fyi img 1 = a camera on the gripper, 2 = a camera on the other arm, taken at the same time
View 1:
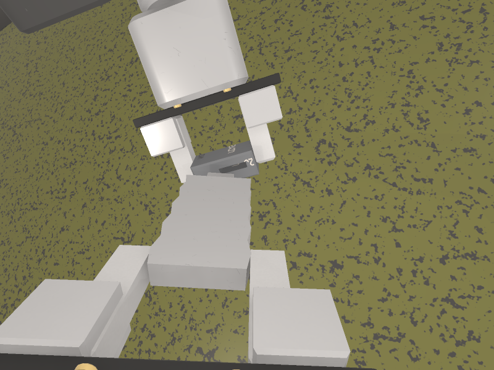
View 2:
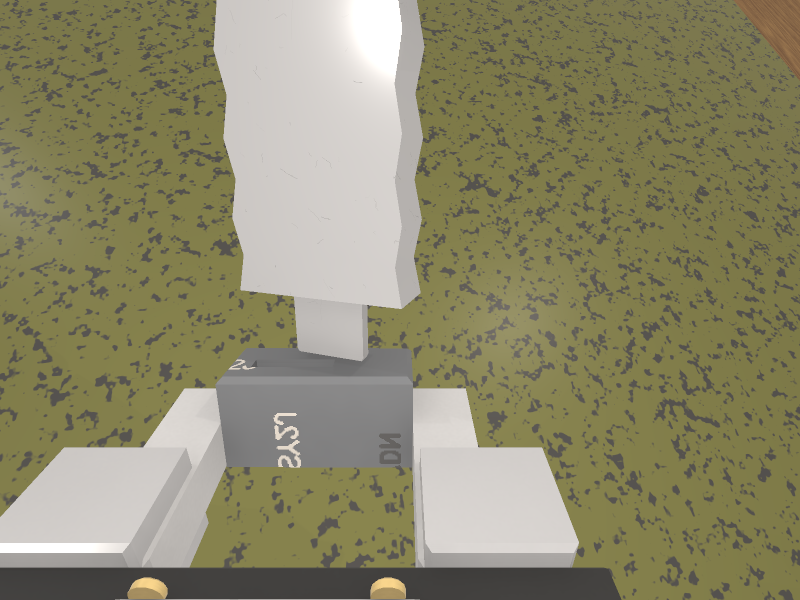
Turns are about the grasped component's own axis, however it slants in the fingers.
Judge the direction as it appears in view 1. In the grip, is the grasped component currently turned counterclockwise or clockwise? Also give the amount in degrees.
Clockwise, 2 deg
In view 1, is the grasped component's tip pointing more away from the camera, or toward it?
Away
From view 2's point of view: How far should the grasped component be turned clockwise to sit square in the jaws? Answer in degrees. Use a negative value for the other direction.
-2
